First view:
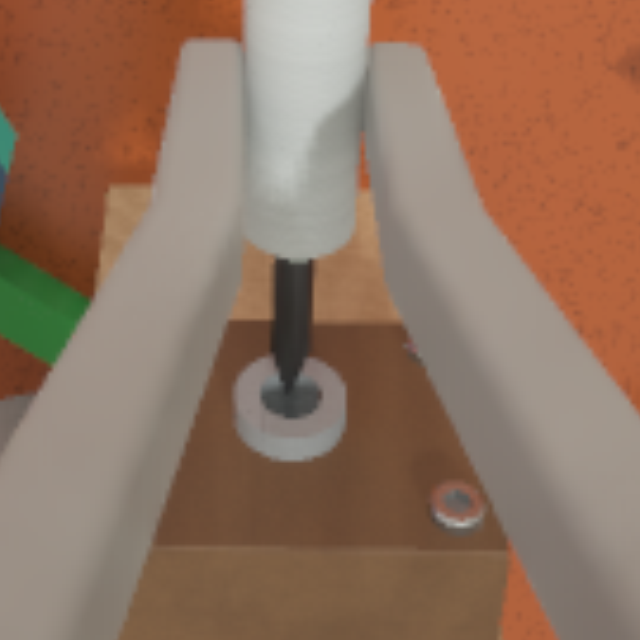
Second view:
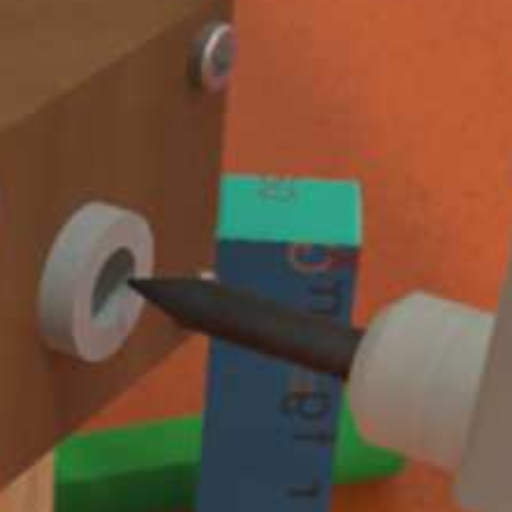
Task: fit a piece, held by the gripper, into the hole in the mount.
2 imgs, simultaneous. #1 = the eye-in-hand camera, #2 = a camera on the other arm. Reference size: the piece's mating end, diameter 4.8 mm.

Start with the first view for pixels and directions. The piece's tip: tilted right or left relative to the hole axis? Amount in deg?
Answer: 0°
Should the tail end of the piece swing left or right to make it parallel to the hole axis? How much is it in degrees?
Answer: 0°
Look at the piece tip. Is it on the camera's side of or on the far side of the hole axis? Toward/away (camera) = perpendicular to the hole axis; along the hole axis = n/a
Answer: Camera's side
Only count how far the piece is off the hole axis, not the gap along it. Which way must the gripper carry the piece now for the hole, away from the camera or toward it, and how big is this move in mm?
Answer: Away from the camera, 0.9 mm.
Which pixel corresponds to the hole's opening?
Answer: (290, 394)
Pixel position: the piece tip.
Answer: (287, 392)
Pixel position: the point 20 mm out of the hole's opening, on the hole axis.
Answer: (297, 269)
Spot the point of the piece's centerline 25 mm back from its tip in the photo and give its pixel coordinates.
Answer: (295, 233)
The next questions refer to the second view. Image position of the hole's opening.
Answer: (113, 288)
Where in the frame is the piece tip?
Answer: (127, 281)
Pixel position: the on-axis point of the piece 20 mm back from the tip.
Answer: (322, 344)
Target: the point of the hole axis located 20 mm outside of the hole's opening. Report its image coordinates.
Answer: (306, 351)
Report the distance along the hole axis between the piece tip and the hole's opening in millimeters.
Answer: 1.2 mm
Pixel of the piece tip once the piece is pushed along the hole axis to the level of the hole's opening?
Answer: (116, 278)
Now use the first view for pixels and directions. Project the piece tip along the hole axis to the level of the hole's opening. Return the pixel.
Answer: (287, 399)
